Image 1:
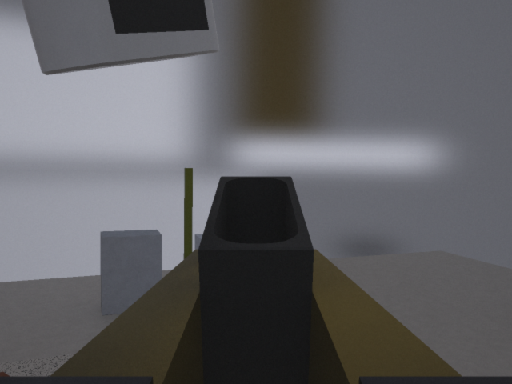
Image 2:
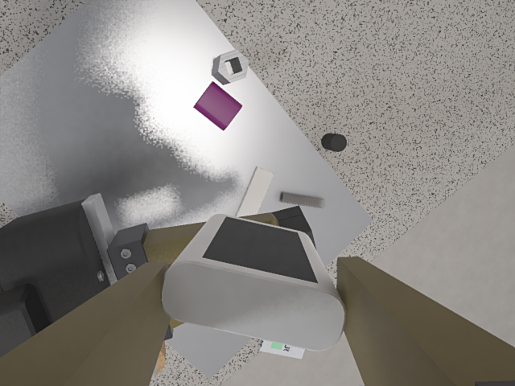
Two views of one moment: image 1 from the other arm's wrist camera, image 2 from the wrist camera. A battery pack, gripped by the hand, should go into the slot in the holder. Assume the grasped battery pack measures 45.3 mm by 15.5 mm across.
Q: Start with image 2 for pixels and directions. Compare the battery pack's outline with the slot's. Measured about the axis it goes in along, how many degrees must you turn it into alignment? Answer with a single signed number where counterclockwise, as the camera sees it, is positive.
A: +27 degrees
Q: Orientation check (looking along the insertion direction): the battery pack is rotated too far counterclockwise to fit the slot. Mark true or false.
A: False
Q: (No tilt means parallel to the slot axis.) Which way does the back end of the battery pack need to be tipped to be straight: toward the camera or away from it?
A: The back end needs to be tipped away from the camera.
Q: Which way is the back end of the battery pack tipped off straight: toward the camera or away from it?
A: The back end is tipped toward the camera.
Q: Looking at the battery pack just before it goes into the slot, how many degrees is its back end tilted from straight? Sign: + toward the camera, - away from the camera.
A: +8°
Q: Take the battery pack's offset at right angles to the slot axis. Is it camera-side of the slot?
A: Yes.
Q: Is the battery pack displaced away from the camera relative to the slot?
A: No
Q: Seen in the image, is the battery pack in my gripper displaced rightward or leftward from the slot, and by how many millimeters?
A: Leftward, 3 mm
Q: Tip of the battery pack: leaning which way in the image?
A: Right
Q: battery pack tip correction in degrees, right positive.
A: -2
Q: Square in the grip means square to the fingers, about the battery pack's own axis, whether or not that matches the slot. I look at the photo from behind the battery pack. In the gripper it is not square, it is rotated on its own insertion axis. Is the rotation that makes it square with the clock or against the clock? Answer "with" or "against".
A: against
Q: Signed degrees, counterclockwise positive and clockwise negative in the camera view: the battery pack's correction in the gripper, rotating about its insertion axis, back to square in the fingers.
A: 14°
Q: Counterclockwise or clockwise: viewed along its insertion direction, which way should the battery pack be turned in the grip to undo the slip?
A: It should be turned counterclockwise in the grip.
